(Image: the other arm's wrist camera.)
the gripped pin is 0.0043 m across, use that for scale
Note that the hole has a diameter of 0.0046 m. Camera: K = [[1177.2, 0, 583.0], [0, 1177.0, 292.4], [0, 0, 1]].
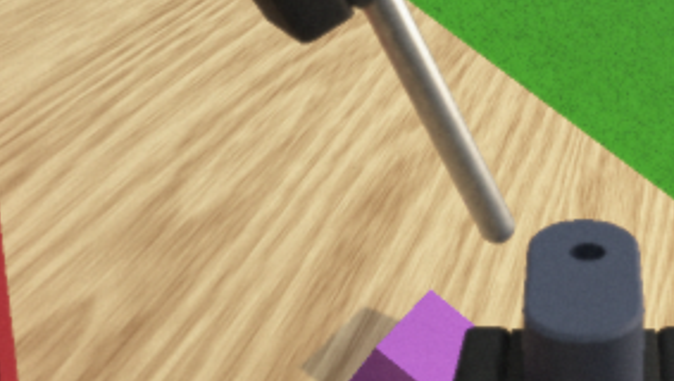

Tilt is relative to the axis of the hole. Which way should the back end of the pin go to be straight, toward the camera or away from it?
Away from the camera, by 8°.
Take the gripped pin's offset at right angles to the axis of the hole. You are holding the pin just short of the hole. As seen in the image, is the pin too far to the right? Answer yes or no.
No
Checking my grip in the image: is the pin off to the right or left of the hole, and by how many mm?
Left, 10 mm
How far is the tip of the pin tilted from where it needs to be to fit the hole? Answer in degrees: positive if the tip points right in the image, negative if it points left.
+20°
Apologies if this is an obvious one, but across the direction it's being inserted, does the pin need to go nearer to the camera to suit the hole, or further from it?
further
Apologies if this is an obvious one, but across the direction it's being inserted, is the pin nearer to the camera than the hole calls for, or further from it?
nearer
